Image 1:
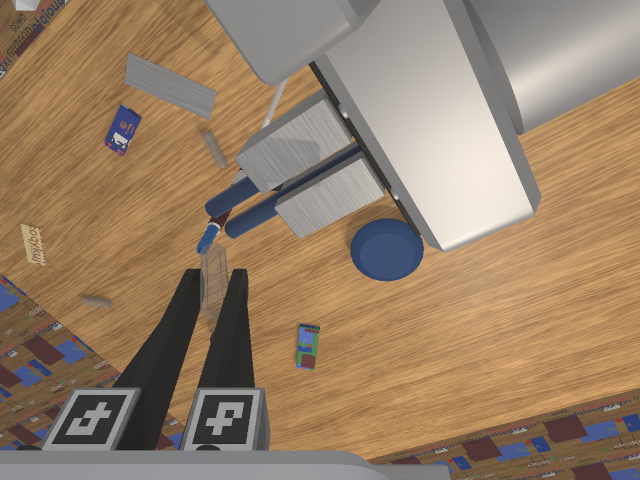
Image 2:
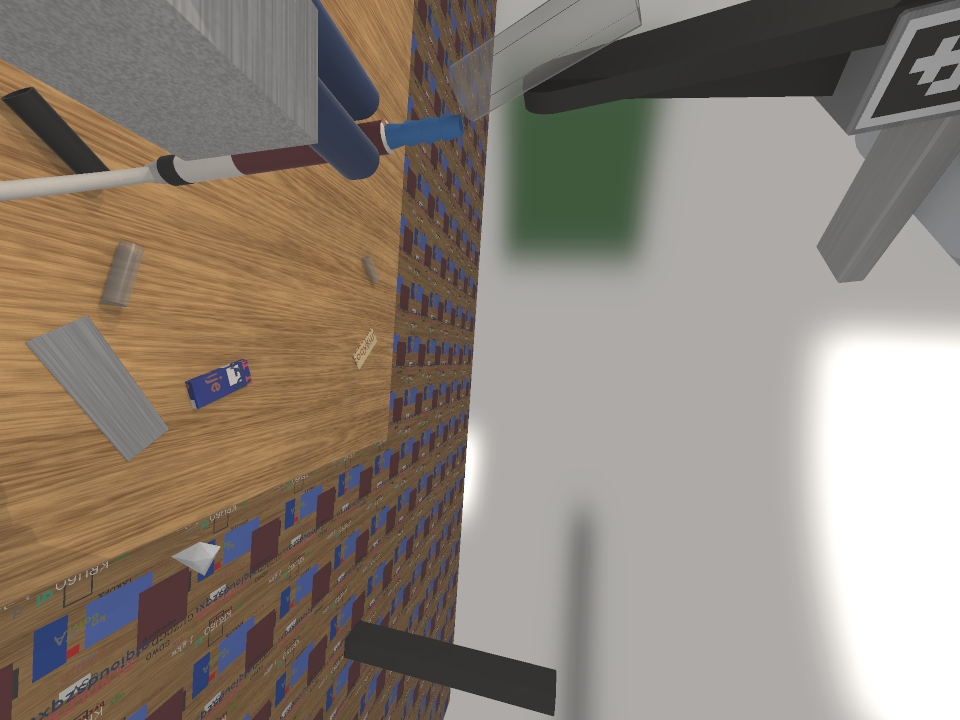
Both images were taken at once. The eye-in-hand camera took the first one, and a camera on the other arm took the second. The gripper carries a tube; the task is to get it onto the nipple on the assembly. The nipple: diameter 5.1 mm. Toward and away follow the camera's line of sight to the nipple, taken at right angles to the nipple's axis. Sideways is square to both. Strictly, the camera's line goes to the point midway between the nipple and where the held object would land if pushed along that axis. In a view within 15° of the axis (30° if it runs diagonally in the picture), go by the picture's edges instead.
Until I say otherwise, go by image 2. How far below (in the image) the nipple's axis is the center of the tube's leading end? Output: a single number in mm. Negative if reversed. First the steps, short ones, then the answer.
Leading end at [462, 94], nipple at [461, 125]
Gap along the axis ≈ 1.6 mm
Pushed straight on, it lands at [454, 96]
Its miss has a component of 29.9 px up in the image
Scale that way ≈ 5.79 px/mm
Offset = 29.9 / 5.79 = 5.2 mm
Answer: -5.2
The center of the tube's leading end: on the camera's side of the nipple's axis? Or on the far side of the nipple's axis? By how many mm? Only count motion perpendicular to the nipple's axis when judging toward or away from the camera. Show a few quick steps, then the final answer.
Image 2: leading end at [462, 94], nipple at [461, 125]
Image 1: leading end at [213, 253], nipple at [200, 251]
Let g be the gap along the axis, d the offset away from image 2's camera, and s the offset downward in image 2
s ≈ -5.2 mm
In image 2 it looks 1.0 mm out along the axis: 0.97 g + 0.23 d + 0.01 s = 1.0
In image 1 it looks -1.5 mm out along the axis: 0.65 g + 0.74 d + 0.14 s = -1.5
Solving: g = 1.7 mm, d = -2.5 mm
Answer: camera's side, 2.5 mm
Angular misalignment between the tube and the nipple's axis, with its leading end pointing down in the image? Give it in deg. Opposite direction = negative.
+17
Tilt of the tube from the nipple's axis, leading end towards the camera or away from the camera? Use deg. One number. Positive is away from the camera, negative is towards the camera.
+6
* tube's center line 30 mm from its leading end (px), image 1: [215, 303]
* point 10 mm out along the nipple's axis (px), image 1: [192, 265]
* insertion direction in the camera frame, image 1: [0.07, -0.56, 0.83]
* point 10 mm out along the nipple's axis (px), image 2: [507, 118]
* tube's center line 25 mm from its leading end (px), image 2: [587, 17]
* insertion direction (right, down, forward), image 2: [-0.97, 0.00, 0.24]
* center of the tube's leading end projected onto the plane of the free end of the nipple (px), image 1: [214, 250]
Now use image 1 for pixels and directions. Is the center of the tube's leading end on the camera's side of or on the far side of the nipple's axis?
camera's side
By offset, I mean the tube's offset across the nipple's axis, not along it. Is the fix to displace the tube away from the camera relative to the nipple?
Yes
